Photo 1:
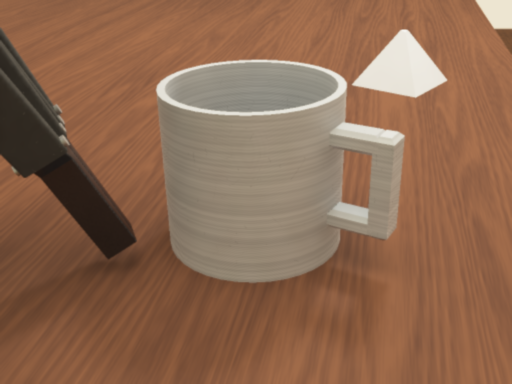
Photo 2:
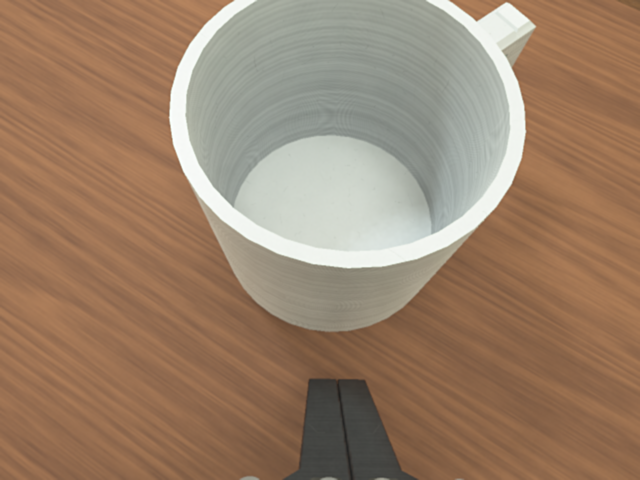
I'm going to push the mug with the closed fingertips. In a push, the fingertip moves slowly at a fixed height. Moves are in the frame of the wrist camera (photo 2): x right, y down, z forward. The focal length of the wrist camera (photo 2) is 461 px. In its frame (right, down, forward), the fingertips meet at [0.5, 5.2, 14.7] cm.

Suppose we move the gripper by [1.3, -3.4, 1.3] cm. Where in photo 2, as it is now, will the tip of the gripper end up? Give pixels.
[373, 291]

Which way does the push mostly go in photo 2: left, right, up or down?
up

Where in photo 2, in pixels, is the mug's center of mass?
[350, 177]

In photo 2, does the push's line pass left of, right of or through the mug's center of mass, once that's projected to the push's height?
Right of it

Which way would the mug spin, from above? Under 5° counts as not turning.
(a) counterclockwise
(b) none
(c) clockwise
a
